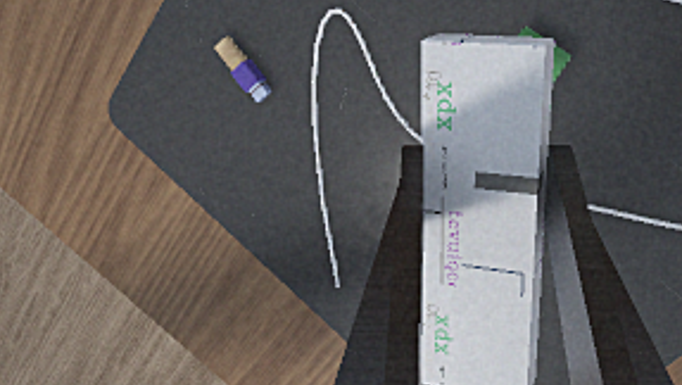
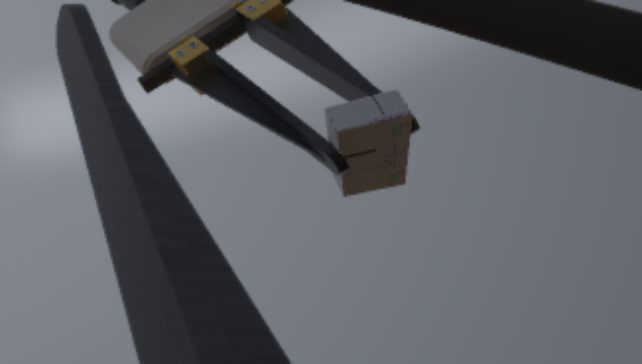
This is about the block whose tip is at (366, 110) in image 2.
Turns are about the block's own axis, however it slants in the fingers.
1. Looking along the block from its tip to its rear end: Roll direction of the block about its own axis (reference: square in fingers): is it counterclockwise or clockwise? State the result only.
clockwise
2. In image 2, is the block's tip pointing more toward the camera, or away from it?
toward
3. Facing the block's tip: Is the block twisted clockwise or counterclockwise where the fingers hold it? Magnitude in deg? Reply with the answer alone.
clockwise, 18°
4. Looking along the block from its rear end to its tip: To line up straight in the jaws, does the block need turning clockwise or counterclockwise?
clockwise
